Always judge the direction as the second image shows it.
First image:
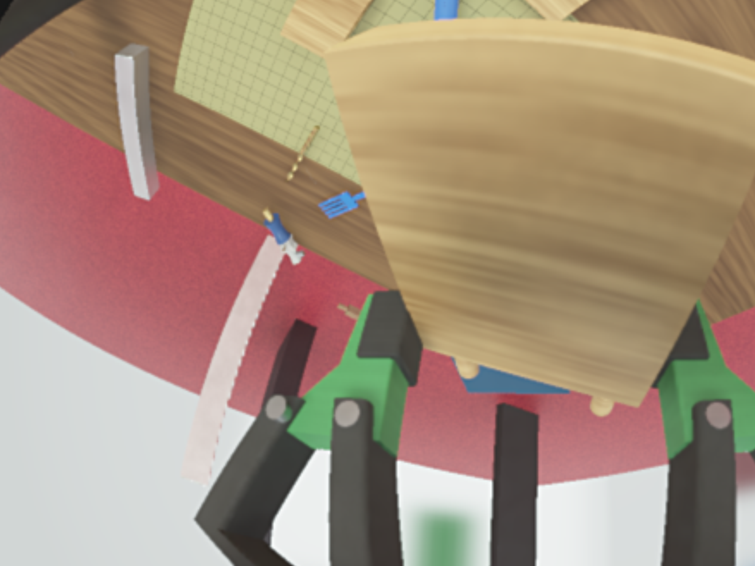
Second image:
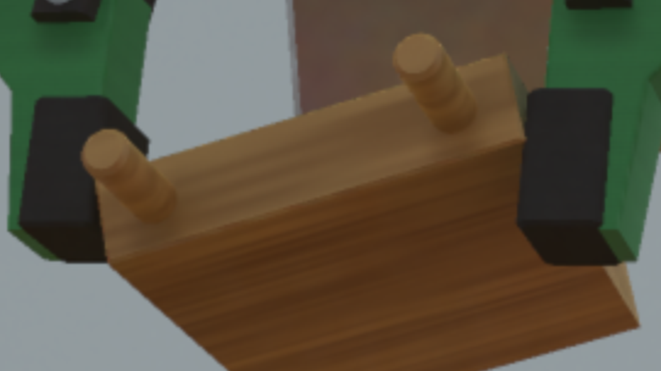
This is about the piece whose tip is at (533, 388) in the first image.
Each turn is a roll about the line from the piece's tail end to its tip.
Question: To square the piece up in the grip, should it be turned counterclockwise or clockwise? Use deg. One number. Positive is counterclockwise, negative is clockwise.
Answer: -17
